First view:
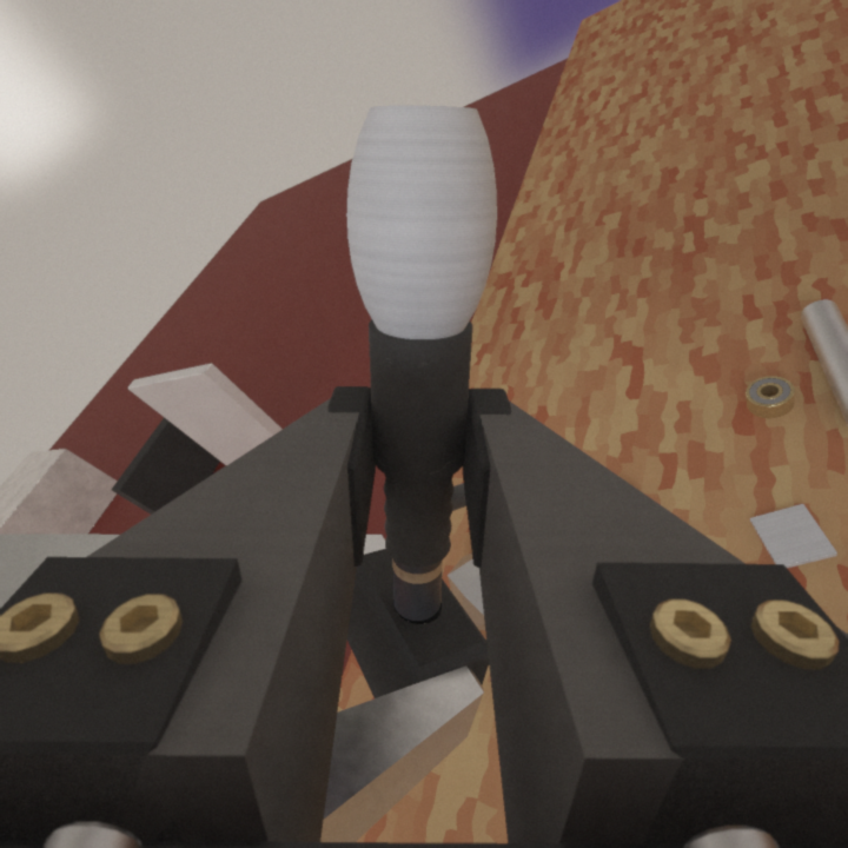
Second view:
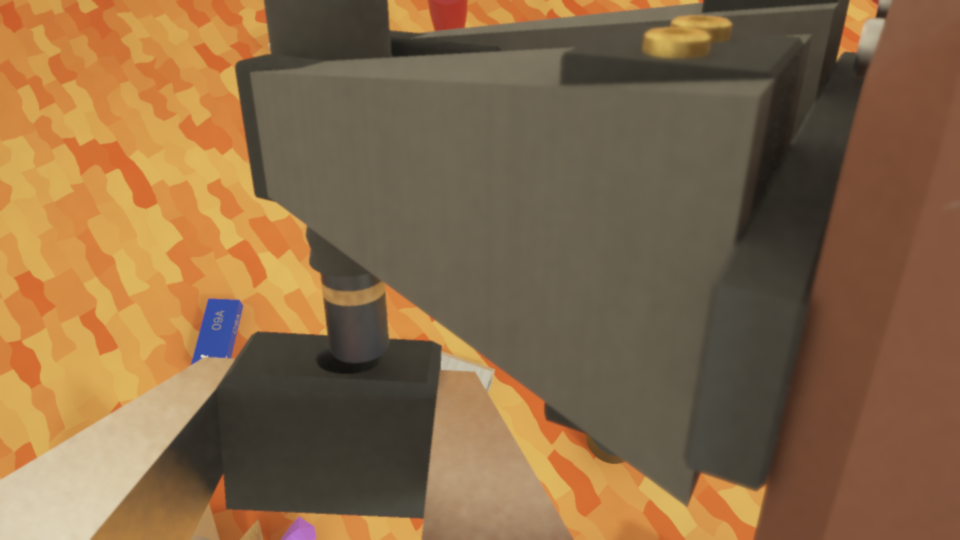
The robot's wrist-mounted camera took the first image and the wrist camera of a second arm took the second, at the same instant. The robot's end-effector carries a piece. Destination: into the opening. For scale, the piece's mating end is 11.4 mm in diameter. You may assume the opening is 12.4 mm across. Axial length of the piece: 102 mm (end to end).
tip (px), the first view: (417, 602)
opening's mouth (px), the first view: (417, 602)
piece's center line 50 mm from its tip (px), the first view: (419, 422)
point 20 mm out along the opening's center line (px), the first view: (429, 543)
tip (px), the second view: (359, 346)
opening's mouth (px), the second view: (348, 357)
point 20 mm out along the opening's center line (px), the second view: (348, 262)
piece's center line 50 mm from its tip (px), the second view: (334, 83)
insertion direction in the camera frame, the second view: [-0.06, 0.93, 0.36]
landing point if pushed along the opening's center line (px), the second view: (359, 363)
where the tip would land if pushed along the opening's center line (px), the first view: (415, 612)
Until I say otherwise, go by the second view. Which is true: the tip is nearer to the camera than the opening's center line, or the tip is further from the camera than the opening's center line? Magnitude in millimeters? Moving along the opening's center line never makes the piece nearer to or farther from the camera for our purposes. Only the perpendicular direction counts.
nearer, 2.4 mm
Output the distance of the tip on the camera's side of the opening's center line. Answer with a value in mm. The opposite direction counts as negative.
2.4
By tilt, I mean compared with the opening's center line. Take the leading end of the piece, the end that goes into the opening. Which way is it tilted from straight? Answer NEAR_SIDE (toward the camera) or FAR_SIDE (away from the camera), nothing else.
FAR_SIDE
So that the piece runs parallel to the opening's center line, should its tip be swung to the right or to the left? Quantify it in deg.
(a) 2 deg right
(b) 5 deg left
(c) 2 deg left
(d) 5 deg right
b
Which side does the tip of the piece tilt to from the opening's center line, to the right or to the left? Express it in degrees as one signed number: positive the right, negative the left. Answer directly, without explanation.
5
